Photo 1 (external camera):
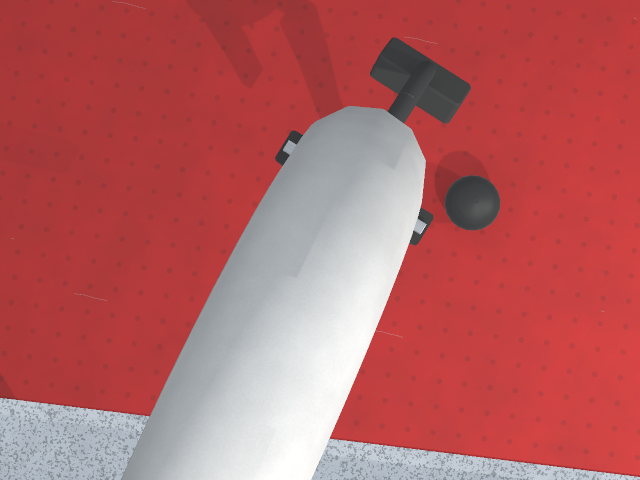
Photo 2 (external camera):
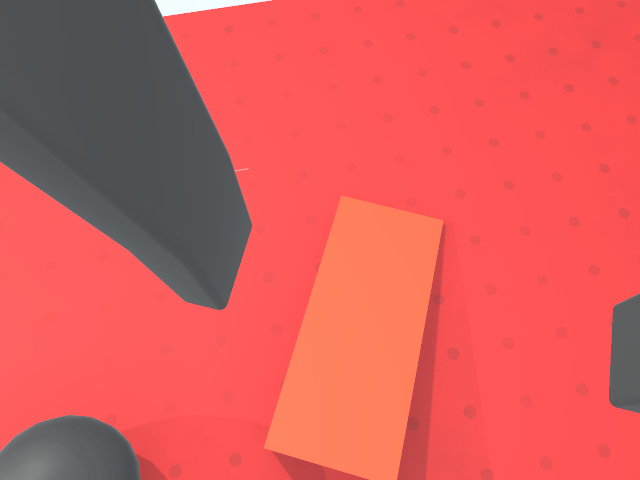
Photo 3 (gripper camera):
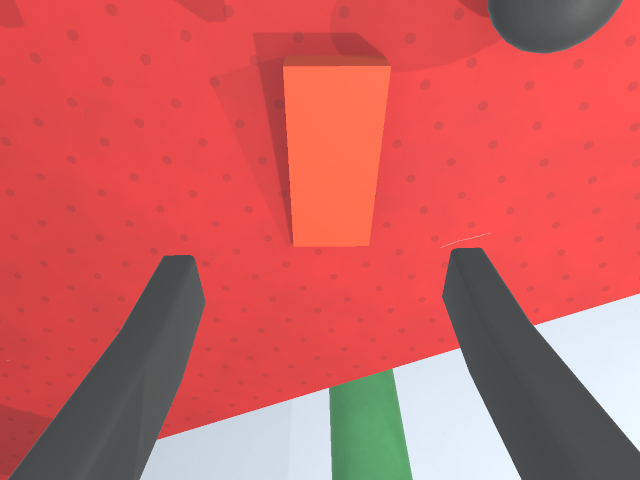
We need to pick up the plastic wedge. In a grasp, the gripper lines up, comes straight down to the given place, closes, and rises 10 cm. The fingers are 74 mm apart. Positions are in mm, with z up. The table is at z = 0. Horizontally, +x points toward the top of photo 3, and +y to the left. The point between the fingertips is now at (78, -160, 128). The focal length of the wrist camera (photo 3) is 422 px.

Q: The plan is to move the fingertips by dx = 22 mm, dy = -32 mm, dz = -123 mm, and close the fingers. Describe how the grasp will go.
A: A finger hits the plastic wedge on the way in.
